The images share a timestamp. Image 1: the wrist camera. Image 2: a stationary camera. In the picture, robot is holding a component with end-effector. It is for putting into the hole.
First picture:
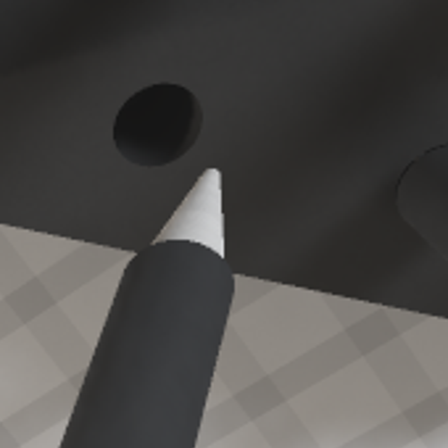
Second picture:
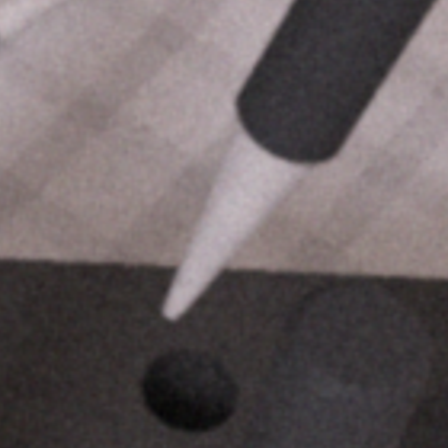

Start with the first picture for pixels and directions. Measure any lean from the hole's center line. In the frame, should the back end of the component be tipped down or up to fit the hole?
up
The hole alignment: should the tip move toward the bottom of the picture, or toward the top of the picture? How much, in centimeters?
Up, 0.17 cm
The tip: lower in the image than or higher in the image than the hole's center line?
Lower
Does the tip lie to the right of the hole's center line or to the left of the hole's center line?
Right
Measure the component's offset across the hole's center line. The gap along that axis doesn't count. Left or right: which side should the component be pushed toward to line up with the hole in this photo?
left
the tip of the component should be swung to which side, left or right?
left
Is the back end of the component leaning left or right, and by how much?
Left, 18.5°
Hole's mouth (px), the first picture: (157, 125)
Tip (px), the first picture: (211, 175)
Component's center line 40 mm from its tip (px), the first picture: (150, 371)
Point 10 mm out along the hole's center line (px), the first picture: (178, 152)
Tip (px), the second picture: (171, 312)
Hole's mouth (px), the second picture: (189, 390)
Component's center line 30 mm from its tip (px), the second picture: (316, 77)
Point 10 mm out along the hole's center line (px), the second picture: (205, 336)
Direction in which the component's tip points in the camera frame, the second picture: [-0.32, 0.71, 0.63]
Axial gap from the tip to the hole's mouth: 1.22 cm
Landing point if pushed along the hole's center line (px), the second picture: (152, 379)
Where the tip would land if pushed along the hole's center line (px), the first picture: (184, 141)
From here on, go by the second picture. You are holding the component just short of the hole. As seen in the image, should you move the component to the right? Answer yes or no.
Yes
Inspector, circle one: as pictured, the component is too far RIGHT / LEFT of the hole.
Left
